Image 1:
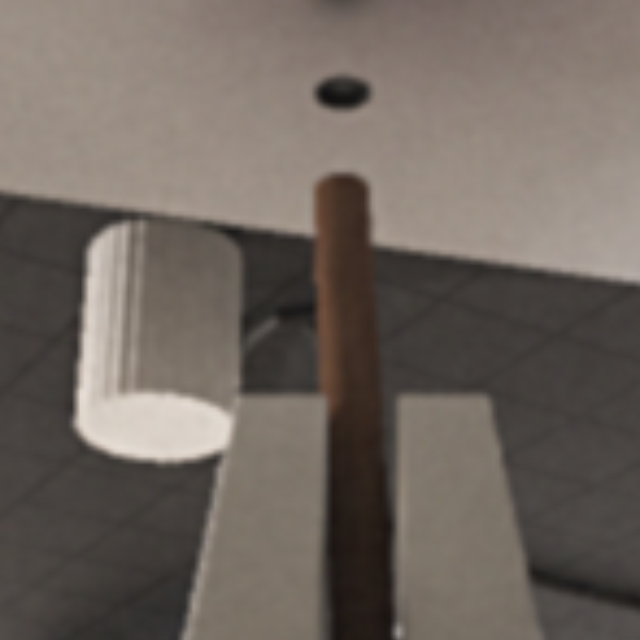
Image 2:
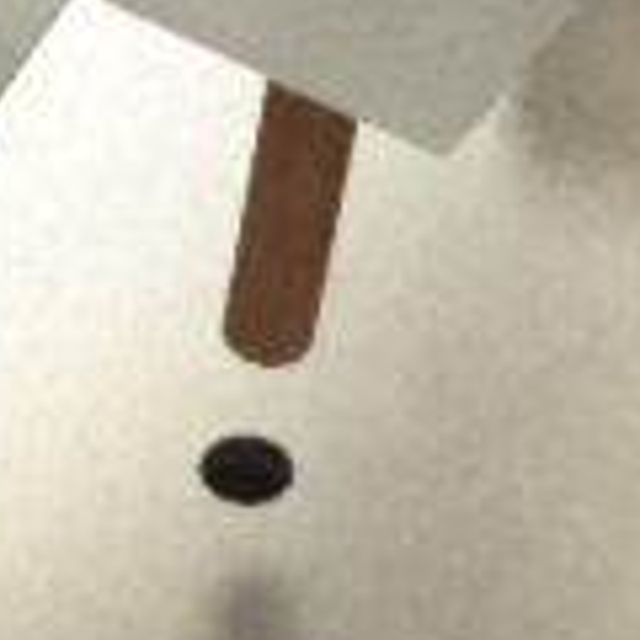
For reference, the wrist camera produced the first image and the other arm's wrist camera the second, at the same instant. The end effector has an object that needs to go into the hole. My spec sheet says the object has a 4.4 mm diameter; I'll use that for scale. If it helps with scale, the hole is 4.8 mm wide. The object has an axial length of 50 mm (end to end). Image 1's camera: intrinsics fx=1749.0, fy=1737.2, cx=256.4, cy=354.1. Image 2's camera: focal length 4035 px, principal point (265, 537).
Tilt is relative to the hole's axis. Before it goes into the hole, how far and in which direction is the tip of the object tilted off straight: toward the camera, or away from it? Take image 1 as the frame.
4.4° away from the camera
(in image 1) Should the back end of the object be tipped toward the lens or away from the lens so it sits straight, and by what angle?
Away from the lens, 4.4°
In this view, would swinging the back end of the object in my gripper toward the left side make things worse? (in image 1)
No
